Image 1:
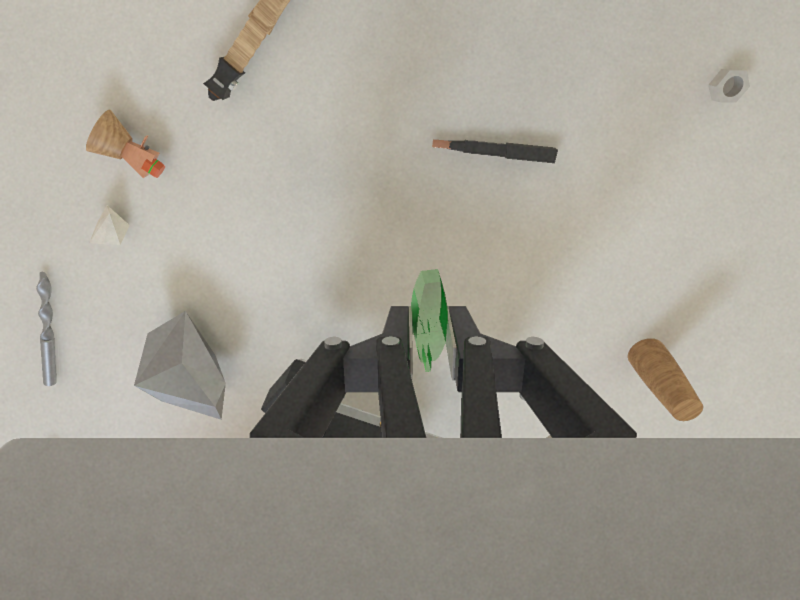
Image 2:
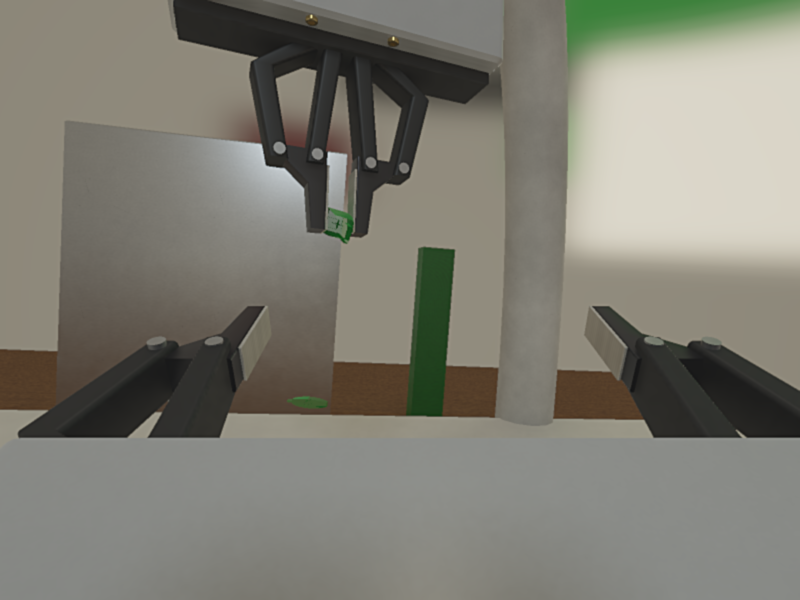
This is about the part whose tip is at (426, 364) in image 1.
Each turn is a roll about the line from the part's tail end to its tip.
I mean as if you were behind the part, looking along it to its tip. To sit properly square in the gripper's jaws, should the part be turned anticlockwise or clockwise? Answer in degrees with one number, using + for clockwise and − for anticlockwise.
10

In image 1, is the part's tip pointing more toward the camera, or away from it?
Away
